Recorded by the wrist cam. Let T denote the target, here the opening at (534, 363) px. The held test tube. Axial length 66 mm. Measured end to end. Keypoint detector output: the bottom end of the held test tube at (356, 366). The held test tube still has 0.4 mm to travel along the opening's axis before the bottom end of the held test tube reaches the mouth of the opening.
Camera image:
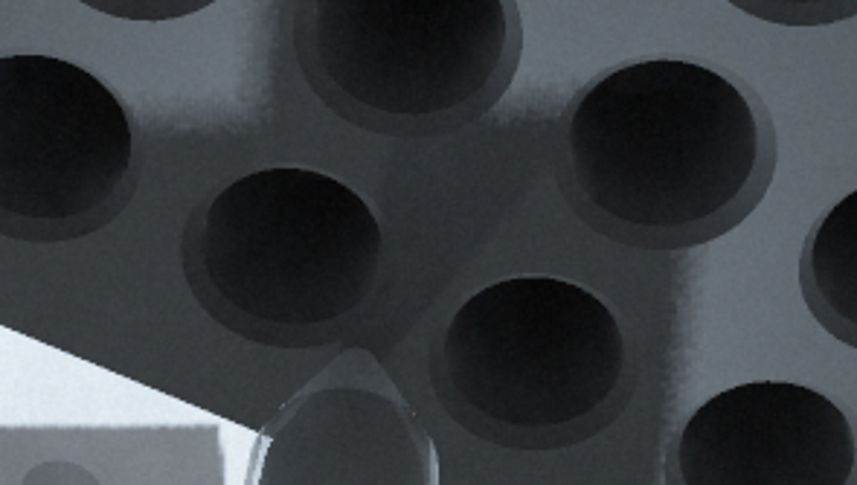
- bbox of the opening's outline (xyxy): [444, 287, 624, 437]
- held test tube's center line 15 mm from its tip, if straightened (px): (341, 471)
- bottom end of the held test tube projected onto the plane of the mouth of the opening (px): (356, 364)
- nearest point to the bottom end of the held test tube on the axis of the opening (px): (534, 366)
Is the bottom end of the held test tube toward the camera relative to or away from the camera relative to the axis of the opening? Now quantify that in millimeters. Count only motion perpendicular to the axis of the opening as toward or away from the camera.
away, 1.5 mm
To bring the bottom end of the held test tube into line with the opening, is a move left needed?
no
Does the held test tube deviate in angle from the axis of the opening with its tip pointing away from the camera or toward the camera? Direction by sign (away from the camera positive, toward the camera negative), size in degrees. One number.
5
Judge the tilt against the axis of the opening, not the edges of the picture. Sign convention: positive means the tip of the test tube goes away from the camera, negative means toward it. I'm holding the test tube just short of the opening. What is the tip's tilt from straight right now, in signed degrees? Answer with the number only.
5
